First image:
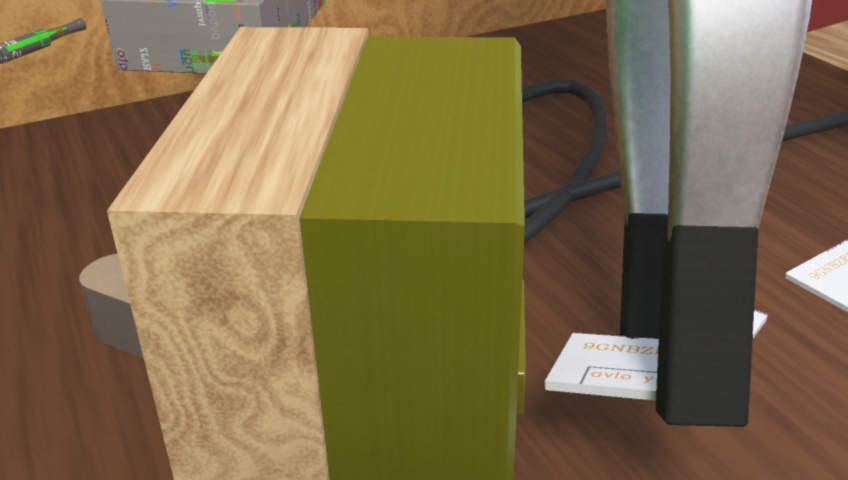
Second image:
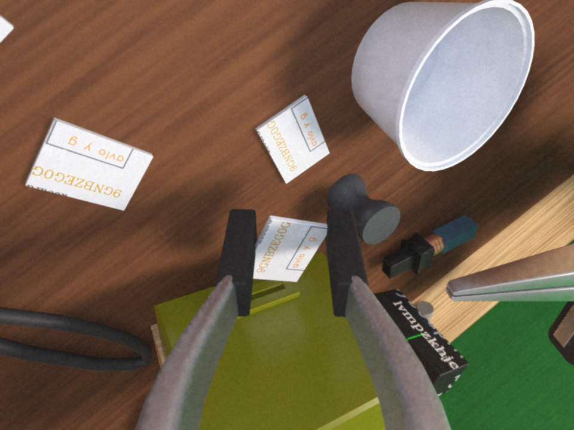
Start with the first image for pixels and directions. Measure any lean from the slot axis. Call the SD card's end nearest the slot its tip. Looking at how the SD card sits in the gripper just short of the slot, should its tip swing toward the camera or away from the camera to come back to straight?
Its tip should swing 18° toward the camera.

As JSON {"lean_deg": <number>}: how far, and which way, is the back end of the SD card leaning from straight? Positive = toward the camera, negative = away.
{"lean_deg": 18}

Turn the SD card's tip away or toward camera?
toward

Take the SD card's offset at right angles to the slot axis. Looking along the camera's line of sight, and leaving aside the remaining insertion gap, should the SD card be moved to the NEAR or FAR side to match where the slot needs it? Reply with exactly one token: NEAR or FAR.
FAR

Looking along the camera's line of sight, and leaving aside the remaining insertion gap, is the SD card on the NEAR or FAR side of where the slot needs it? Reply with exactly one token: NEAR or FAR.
NEAR

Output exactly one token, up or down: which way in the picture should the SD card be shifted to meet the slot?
up

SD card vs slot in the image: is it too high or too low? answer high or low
low

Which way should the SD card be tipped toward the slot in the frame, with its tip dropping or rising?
dropping

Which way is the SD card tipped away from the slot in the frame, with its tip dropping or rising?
rising
